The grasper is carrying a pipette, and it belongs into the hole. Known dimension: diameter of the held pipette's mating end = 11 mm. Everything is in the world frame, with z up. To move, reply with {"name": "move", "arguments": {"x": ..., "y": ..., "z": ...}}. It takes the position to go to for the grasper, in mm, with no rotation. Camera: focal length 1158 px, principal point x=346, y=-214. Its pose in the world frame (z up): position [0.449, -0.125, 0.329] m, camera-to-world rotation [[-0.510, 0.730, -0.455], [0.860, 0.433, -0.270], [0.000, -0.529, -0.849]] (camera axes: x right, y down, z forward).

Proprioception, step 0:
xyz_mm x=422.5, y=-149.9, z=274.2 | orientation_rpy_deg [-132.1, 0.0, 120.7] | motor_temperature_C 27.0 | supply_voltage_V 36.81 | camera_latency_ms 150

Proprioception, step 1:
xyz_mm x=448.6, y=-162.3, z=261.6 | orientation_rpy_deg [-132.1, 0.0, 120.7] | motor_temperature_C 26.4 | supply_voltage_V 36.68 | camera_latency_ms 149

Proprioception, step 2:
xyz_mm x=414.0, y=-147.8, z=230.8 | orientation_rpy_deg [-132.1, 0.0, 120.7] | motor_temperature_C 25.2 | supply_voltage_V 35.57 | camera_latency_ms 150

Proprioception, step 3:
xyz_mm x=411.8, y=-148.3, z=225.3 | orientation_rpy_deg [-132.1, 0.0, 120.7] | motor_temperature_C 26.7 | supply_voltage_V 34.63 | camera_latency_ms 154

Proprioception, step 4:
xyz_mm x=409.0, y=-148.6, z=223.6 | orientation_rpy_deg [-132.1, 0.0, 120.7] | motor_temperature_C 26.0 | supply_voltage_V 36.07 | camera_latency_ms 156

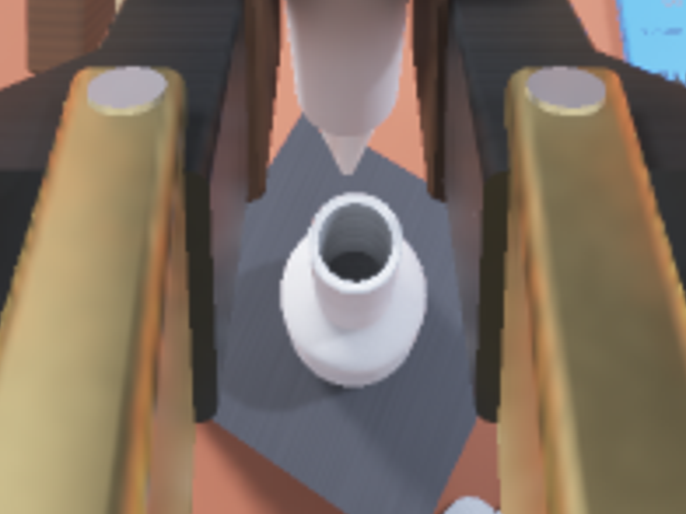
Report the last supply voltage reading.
36.07 V
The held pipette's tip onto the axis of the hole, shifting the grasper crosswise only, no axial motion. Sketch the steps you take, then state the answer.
Now at x=409.0, y=-148.6, z=223.6
Move by x=7.6, y=6.0, z=0.0
x: 409.0 + 7.6 = 416.6
y: -148.6 + 6.0 = -142.6
z: 223.6 + 0.0 = 223.6
Answer: {"name": "move", "arguments": {"x": 416.6, "y": -142.6, "z": 223.6}}
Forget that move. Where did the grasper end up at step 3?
x=411.8, y=-148.3, z=225.3
